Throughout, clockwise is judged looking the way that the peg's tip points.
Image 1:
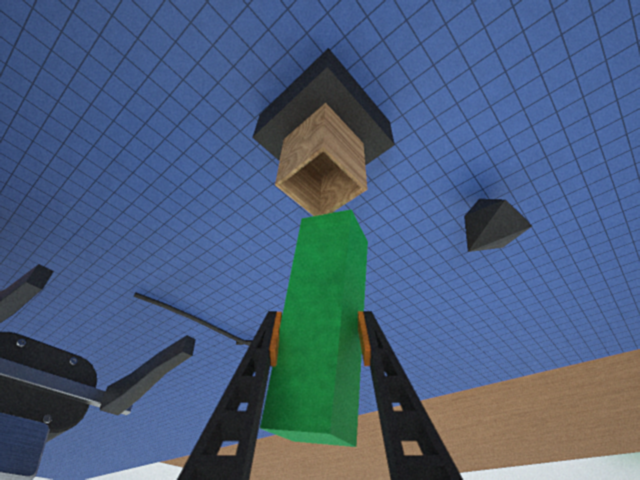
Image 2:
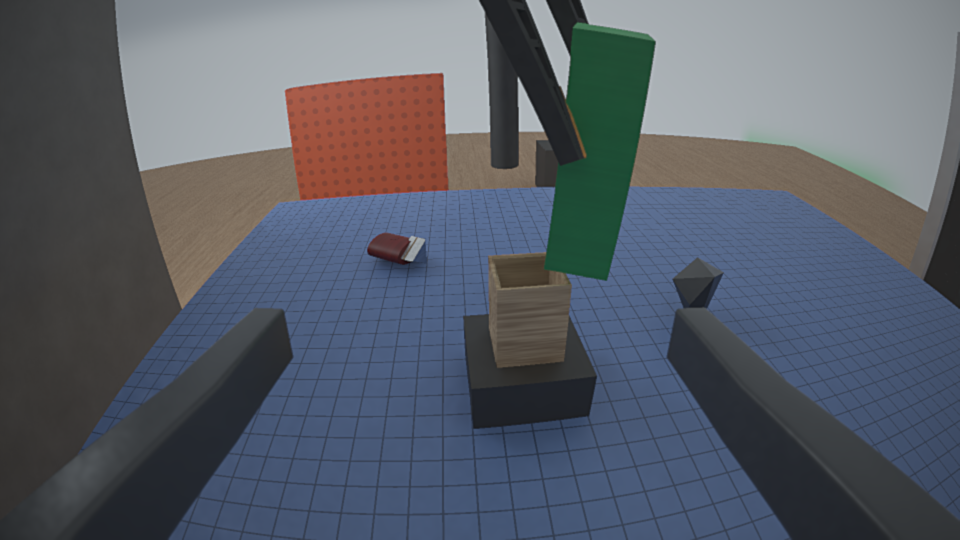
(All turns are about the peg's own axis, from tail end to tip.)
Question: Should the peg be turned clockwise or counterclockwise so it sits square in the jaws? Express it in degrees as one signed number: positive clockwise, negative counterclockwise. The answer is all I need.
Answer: 23.2
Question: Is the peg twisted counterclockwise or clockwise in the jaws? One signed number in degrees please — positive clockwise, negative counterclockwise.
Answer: -23.2
